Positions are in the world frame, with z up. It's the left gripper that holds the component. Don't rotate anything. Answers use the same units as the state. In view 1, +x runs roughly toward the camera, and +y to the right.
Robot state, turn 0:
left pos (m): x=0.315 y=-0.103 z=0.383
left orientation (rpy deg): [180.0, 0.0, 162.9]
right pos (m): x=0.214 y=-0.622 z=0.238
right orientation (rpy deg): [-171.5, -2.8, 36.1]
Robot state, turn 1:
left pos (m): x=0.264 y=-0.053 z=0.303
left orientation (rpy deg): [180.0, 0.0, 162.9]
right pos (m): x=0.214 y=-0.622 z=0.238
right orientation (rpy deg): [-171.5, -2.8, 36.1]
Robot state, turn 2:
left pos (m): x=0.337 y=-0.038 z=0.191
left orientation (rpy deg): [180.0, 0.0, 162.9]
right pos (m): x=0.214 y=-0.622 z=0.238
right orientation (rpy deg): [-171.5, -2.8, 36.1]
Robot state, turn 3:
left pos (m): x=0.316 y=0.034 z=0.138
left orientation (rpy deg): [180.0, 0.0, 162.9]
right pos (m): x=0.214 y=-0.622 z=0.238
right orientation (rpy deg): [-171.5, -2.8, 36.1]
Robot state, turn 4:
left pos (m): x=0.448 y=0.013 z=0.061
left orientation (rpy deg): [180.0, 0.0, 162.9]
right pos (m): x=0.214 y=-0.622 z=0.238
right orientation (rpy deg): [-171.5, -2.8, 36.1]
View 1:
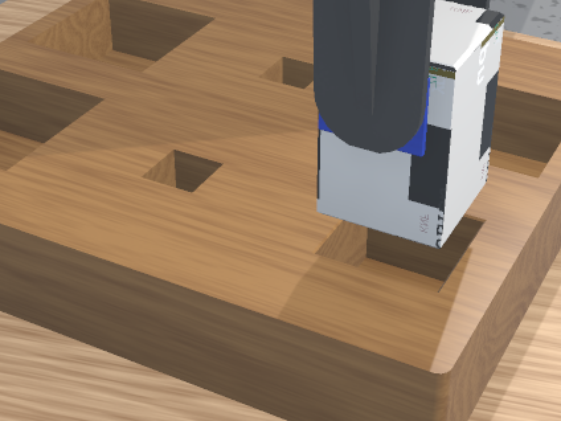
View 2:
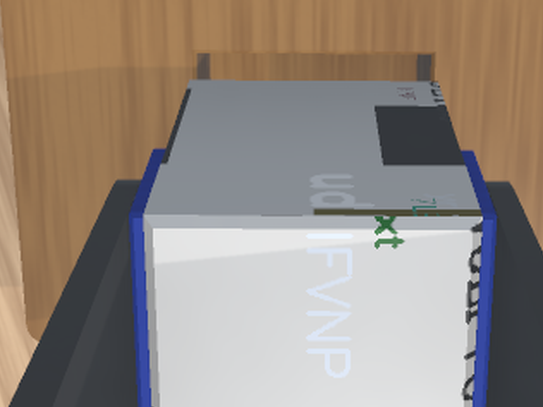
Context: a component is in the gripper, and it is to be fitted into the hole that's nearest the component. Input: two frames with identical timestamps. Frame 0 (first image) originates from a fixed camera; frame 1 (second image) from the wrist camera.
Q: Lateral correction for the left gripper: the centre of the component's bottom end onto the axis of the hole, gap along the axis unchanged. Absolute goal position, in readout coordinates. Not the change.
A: x=0.448 y=0.013 z=0.061
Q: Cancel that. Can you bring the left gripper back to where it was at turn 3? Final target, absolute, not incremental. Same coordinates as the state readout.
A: x=0.316 y=0.034 z=0.138
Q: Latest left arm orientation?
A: [180.0, 0.0, 162.9]
